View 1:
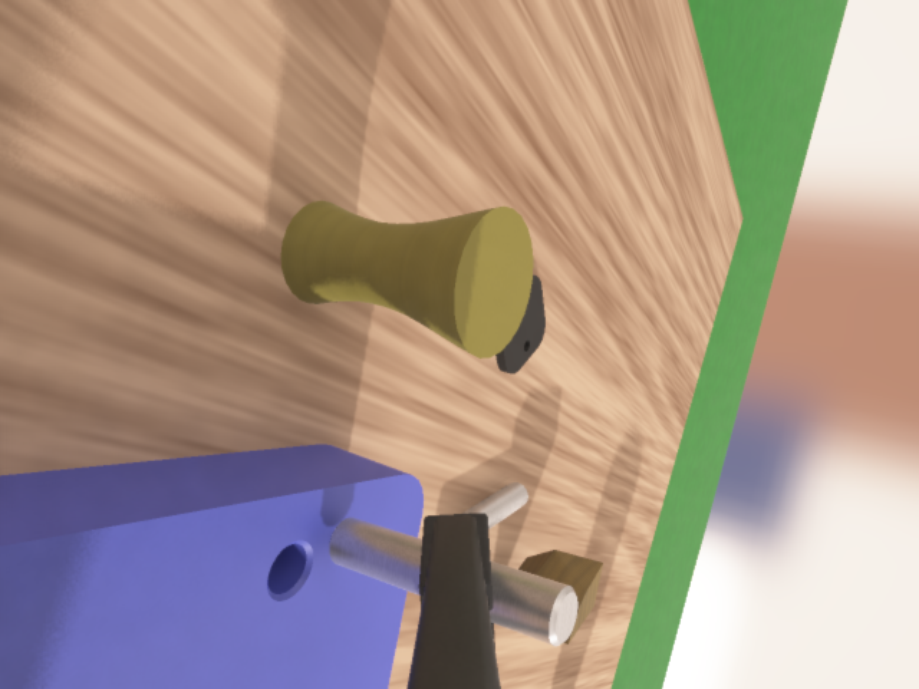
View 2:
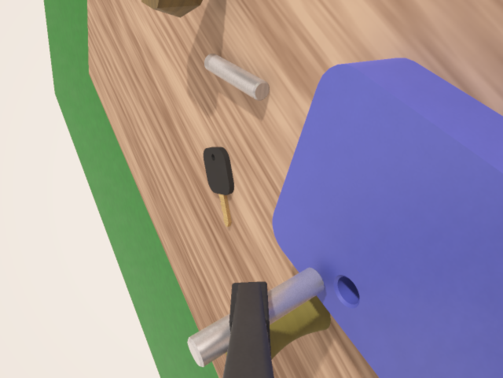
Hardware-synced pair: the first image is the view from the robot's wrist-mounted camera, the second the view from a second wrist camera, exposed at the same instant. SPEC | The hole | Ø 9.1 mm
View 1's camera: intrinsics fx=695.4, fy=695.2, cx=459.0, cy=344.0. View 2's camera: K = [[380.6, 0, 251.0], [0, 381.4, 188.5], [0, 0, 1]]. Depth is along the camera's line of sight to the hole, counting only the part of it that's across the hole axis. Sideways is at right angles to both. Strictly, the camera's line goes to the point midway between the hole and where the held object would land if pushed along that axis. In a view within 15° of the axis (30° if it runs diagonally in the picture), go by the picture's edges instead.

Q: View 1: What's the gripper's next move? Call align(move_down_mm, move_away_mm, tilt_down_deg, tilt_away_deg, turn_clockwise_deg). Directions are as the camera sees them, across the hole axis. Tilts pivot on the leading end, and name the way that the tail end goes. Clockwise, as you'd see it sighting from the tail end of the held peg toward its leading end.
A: align(8.6, -6.5, 4, 5, 0)
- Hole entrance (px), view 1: [291, 570]
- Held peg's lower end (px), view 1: [343, 540]
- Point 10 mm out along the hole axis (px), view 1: [332, 592]
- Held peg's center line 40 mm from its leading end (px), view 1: [533, 605]
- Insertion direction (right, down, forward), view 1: [-0.83, -0.19, 0.52]
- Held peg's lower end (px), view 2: [316, 278]
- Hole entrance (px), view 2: [346, 291]
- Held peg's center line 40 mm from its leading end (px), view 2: [211, 342]
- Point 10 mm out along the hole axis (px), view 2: [322, 304]
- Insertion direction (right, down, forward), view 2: [0.83, -0.24, 0.50]
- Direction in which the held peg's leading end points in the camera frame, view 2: [0.82, -0.34, 0.46]
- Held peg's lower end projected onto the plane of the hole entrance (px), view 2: [322, 275]
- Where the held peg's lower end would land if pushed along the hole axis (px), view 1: [333, 535]

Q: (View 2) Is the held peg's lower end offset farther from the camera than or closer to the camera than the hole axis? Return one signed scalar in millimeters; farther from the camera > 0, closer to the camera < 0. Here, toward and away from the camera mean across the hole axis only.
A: 8

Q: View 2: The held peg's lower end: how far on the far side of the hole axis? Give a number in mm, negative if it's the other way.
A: 8
